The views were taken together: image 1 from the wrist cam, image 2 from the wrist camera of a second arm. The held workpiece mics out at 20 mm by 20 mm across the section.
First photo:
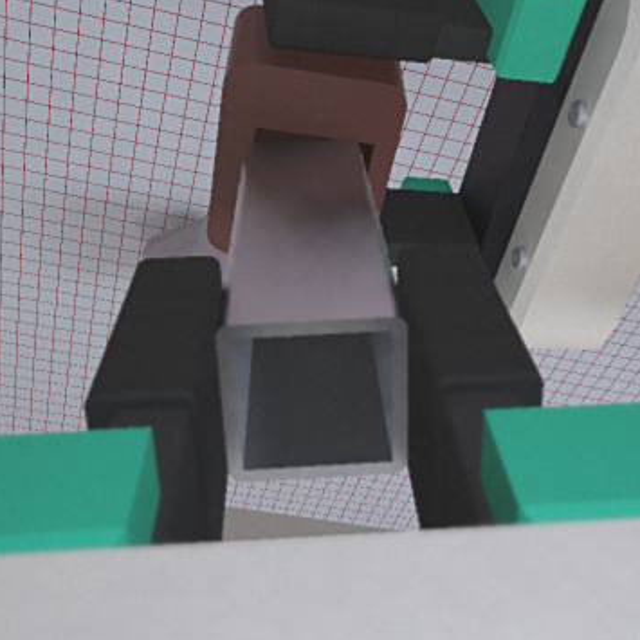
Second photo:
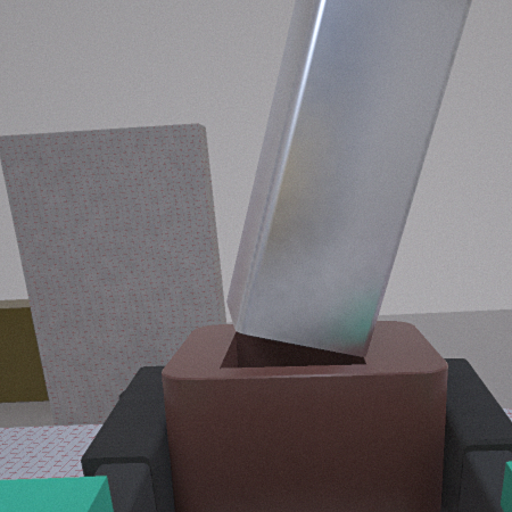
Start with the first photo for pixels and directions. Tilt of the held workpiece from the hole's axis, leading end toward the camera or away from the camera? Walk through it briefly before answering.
Leading end at (304, 195)
50 mm back along its center line: (311, 335)
If it were straight, that would be at (299, 418)
The difference has a component of 72.1 px toward the camera
At about 5.32 px/mm, that's 72.1 / 5.32 = 13.6 mm
Its rear end leans asin(13.6 / 50) = 16° that way, so its leading end points away from the camera
Answer: away
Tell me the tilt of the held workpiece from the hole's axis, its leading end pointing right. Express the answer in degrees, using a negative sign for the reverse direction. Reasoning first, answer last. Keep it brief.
Leading end at (304, 195)
50 mm back along its center line: (311, 335)
If it were straight, that would be at (299, 418)
The difference has a component of 10.5 px right
At about 7.84 px/mm, that's 10.5 / 7.84 = 1.3 mm
Its rear end leans asin(1.3 / 50) = 1° that way, so its leading end points left
Answer: -1
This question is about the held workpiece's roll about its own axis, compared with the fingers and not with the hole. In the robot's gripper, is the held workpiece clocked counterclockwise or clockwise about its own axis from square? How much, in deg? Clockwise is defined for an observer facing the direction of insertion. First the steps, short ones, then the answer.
Across its leading end, its midline runs from (247, 198) to (360, 193)
Square in the fingers, that would run from (247, 198) to (360, 193)
So it's rolled about 0°
Answer: 0°
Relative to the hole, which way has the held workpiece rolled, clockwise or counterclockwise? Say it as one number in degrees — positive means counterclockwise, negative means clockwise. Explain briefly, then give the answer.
Across its leading end, its midline runs from (247, 198) to (360, 193)
Matched to the hole, that would run from (248, 187) to (359, 203)
So it's rolled about 11° counterclockwise
Answer: 11
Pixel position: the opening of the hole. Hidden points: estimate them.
(306, 184)
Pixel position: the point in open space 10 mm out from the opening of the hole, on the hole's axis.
(305, 218)
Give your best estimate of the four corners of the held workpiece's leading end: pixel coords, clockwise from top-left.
(243, 143), (359, 138), (361, 244), (251, 250)
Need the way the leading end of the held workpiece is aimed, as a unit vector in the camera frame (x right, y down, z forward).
[-0.05, -0.39, 0.92]
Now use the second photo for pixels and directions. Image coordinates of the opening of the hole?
(294, 346)
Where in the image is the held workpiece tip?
(292, 326)
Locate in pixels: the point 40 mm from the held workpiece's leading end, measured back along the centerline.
(361, 62)
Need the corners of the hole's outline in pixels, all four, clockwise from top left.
(235, 331), (352, 329), (366, 364), (219, 368)
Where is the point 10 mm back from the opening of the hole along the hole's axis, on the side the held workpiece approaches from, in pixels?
(292, 284)
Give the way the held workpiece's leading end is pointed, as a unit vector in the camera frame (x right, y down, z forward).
[-0.26, 0.94, 0.23]
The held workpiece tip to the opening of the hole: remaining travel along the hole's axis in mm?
3.2 mm
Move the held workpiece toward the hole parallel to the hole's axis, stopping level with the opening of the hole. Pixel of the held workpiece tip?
(292, 345)
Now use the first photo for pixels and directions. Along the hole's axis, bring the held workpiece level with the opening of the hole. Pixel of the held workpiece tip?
(304, 185)
